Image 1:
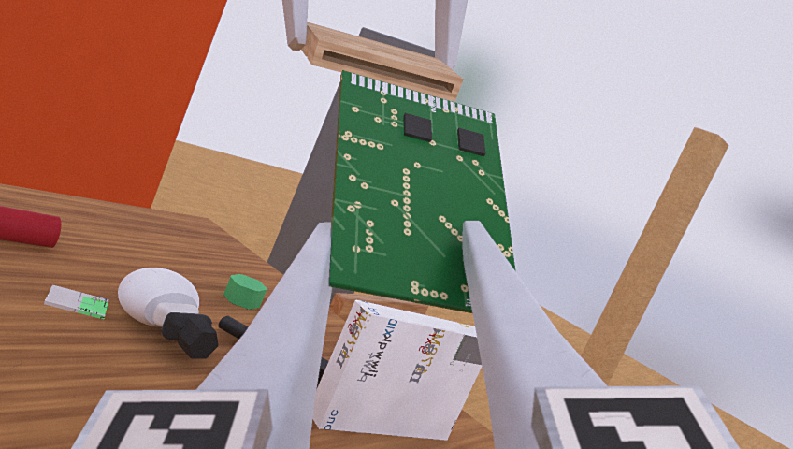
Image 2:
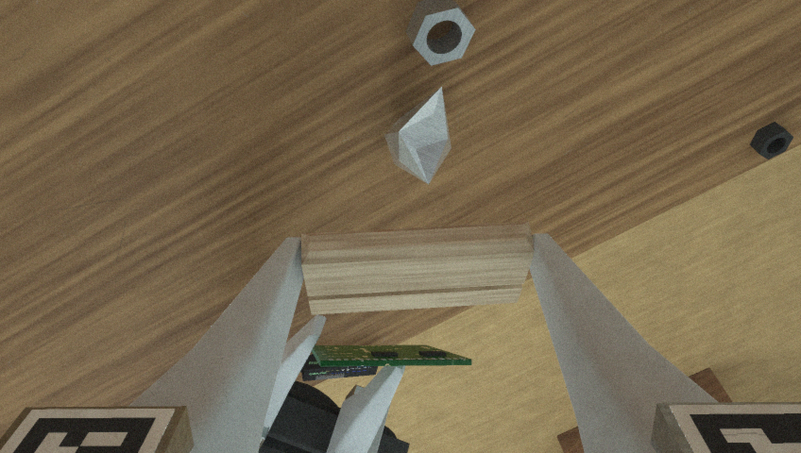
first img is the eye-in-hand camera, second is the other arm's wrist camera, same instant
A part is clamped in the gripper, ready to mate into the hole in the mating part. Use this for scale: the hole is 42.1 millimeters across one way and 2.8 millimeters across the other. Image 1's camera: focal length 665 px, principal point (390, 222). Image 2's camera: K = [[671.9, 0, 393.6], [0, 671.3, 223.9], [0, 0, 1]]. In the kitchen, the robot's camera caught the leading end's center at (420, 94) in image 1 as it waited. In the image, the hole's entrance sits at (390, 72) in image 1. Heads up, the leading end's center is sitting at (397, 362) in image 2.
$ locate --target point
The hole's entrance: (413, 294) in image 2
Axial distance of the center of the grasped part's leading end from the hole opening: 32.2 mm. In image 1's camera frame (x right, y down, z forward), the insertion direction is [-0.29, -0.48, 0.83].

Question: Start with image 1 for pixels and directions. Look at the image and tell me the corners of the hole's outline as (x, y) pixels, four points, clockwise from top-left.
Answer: (324, 49), (454, 84), (451, 92), (321, 59)
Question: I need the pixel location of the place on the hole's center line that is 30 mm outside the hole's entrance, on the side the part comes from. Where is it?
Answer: (424, 106)
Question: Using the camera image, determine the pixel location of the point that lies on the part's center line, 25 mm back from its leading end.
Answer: (423, 170)
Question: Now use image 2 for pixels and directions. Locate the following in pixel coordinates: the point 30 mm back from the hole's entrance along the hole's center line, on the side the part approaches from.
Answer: (409, 347)
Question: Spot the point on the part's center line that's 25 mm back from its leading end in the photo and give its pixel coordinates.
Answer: (383, 355)
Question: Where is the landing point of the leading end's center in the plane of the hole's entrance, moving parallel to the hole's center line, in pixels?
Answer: (399, 308)
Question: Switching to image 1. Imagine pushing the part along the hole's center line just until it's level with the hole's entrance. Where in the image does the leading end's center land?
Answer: (383, 58)
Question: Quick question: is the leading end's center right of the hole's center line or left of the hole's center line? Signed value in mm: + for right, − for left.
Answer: -2
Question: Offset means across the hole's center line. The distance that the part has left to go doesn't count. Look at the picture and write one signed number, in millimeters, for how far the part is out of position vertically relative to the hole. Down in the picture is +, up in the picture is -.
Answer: -4 mm
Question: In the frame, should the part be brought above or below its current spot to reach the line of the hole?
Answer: Below
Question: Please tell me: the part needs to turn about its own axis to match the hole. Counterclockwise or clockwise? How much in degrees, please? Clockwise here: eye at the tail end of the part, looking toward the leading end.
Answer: 2° clockwise
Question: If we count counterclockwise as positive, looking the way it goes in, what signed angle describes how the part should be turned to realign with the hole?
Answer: -2°
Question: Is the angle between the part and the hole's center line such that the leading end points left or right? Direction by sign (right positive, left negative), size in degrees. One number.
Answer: +15
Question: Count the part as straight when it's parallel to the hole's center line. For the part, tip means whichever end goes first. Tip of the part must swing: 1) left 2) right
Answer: 1
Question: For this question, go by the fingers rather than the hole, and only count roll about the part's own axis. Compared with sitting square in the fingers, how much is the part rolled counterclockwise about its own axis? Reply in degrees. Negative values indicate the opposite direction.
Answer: -22
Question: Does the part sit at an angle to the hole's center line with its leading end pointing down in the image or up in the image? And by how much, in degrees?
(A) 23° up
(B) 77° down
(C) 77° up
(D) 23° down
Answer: A
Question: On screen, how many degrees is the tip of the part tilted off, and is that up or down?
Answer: 23°, up
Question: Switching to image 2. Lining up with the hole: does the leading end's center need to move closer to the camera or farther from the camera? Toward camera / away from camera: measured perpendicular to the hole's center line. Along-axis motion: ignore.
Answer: farther
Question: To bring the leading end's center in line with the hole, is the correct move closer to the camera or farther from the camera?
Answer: farther
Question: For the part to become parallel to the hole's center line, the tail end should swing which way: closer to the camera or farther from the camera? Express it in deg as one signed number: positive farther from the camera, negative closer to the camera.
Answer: -27
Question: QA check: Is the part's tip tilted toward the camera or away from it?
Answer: The tip is tilted 27° toward the camera.
